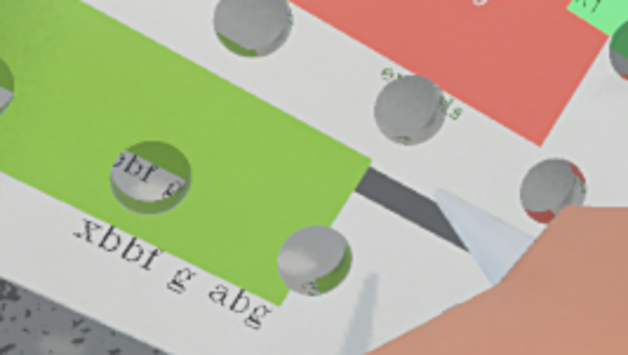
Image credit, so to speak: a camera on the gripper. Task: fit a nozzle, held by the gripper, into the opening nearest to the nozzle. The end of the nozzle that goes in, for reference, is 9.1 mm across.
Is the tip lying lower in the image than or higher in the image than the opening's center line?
Lower
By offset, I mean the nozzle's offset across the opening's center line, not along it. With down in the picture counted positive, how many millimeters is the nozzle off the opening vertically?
6.5 mm
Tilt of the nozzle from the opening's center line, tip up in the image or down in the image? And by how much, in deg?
0 deg
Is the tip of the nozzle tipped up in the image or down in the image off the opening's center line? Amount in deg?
0 deg
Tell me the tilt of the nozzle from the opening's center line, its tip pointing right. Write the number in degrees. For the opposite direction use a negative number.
-4
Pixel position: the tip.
(440, 195)
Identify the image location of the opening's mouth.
(410, 110)
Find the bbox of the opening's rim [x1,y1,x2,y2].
[374, 75, 446, 145]
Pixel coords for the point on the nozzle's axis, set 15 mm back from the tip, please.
(475, 226)
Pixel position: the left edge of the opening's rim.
(374, 113)
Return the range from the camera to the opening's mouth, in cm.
20.0 cm
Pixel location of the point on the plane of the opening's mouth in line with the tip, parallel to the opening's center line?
(411, 158)
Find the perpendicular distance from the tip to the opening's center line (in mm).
6.5
